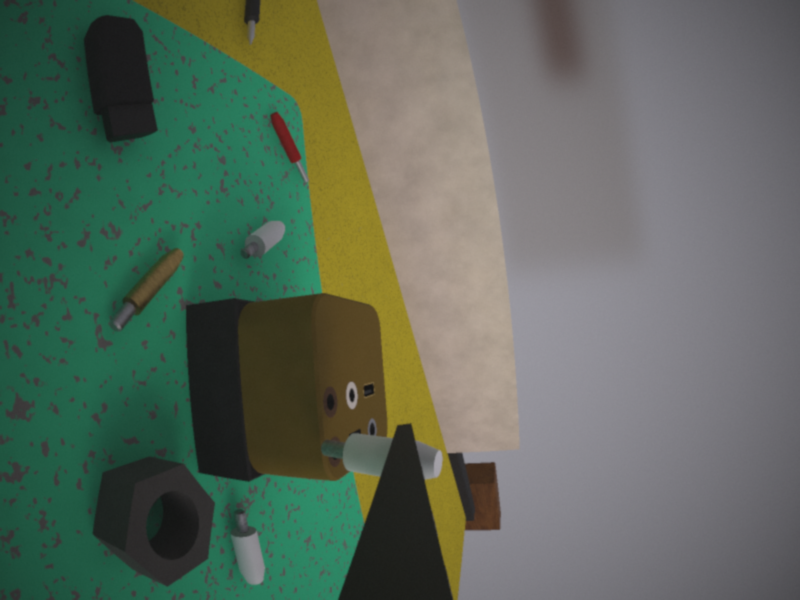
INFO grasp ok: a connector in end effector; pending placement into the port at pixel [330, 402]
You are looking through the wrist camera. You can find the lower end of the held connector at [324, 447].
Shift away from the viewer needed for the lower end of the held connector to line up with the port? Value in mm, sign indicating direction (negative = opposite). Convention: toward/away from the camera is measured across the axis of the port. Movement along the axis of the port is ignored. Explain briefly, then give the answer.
Tip at [324, 447], port at [330, 402]
Gap along the axis ≈ 1.5 mm
Pushed straight in, it lands at [320, 447]
Its miss has a component of 10.3 px toward the viewer
Scale that way ≈ 1.34 px/mm
Offset = 10.3 / 1.34 = 7.7 mm
So: 7.7
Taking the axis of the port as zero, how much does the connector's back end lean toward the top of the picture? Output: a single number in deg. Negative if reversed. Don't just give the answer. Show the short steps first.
Tip at [324, 447]
30 mm back along its center line: [408, 460]
If it were straight, that would be at [412, 448]
The difference has a component of 10.8 px toward the bottom of the picture
At about 3.23 px/mm, that's 10.8 / 3.23 = 3.3 mm
Its back end leans asin(3.3 / 30) = 6° that way, so its tip points toward the top of the picture
So: -6
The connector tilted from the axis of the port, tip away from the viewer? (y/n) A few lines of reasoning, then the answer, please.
Tip at [324, 447]
30 mm back along its center line: [408, 460]
If it were straight, that would be at [412, 448]
The difference has a component of 2.8 px toward the viewer
At about 0.91 px/mm, that's 2.8 / 0.91 = 3.1 mm
Its back end leans asin(3.1 / 30) = 6° that way, so its tip points away from the viewer
So: Yes
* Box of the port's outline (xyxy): [326, 393, 334, 410]
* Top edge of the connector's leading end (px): [324, 441]
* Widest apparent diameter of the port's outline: 17 px
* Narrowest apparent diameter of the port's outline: 7 px
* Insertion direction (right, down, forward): [-0.96, 0.11, 0.27]
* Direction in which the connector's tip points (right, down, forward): [-0.92, 0.03, 0.39]
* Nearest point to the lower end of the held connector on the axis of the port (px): [334, 402]
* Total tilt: 9°
